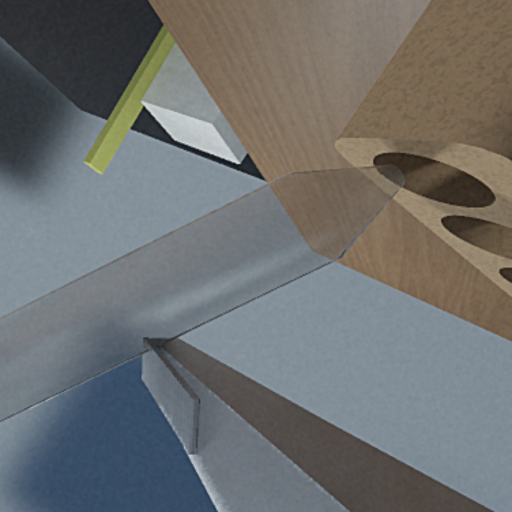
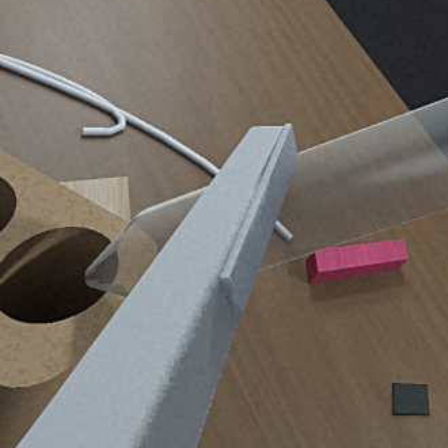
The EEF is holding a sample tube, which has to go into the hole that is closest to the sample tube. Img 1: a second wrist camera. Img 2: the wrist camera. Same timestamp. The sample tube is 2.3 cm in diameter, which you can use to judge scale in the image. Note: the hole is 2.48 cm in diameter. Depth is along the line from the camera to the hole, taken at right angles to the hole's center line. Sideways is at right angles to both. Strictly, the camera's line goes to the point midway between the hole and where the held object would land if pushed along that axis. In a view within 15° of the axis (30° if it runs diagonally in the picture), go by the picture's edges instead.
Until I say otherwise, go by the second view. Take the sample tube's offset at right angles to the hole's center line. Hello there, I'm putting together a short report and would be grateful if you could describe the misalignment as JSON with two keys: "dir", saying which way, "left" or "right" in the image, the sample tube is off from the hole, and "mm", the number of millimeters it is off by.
{"dir": "right", "mm": 7.8}
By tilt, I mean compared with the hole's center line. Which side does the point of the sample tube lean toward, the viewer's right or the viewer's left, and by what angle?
The viewer's left, 32°
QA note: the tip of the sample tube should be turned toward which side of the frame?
Right
